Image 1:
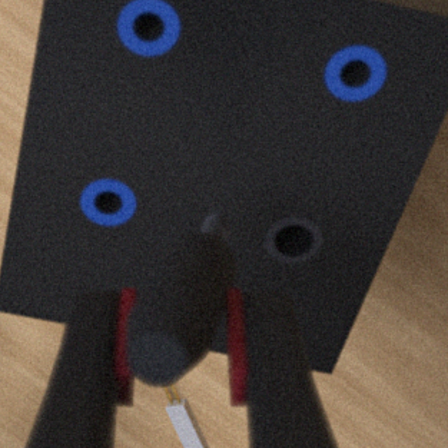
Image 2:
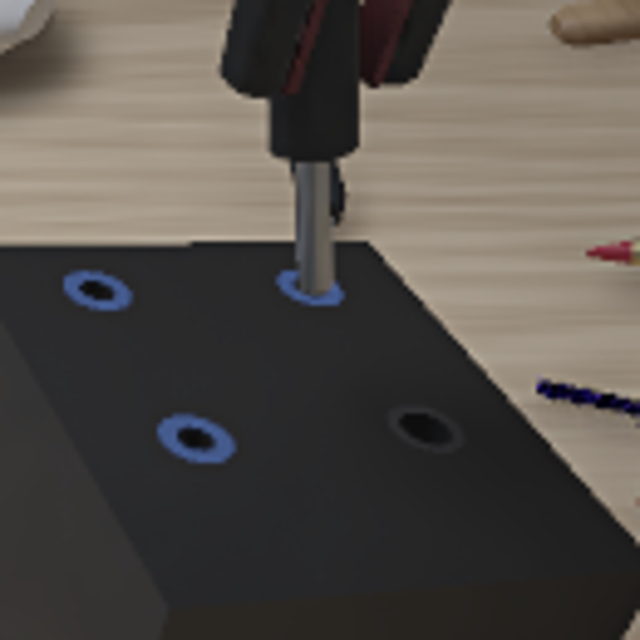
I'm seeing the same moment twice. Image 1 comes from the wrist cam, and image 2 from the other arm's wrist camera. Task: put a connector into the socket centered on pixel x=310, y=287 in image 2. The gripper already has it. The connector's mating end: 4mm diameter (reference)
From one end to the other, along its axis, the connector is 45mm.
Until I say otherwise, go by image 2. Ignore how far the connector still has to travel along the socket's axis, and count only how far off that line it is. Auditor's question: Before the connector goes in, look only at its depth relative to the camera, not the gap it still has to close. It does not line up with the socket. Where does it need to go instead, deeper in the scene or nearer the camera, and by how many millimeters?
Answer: Deeper in the scene, 27 mm
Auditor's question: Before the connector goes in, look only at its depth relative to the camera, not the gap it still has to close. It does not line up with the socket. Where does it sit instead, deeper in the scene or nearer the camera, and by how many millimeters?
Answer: Nearer the camera, 27 mm
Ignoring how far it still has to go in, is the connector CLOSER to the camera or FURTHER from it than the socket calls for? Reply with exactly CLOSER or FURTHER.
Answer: CLOSER
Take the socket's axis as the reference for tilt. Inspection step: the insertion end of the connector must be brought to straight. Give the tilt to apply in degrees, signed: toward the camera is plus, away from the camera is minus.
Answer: -2.6°
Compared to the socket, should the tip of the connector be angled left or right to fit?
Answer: Left.
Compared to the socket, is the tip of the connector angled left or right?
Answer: Right.
